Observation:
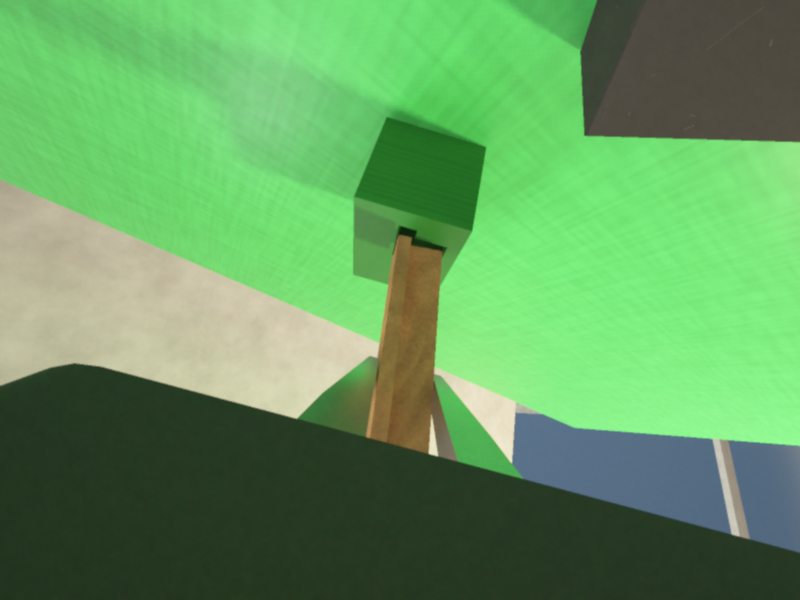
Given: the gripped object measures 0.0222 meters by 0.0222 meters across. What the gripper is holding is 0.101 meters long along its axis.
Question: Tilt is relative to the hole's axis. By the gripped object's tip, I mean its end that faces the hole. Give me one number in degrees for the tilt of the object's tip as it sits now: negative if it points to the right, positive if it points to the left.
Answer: +7°
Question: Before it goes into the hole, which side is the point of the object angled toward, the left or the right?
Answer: It's angled toward the left.
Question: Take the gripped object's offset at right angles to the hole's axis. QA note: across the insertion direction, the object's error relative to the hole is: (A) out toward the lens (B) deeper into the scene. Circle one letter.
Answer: A
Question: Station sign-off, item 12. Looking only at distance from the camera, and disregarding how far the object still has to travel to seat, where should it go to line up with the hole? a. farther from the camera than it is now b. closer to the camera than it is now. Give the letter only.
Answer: a
